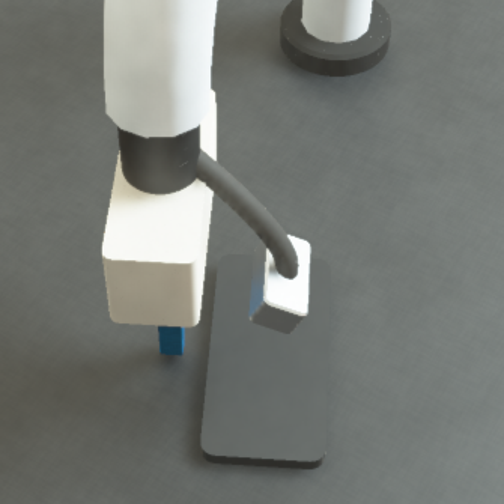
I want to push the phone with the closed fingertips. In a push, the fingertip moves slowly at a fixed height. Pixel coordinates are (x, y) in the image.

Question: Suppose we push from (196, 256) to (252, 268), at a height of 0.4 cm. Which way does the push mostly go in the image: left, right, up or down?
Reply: right

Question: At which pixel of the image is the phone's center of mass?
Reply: (268, 355)

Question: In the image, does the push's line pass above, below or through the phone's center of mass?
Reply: Above it

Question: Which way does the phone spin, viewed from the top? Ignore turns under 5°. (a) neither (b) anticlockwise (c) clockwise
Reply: c
